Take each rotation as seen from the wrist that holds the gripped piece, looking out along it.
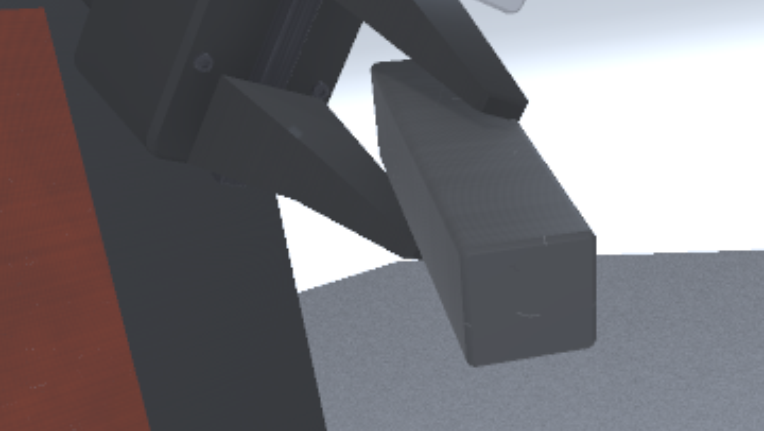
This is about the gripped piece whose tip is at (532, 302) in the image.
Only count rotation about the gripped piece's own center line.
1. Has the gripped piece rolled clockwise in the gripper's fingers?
yes
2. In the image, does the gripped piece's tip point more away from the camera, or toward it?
toward
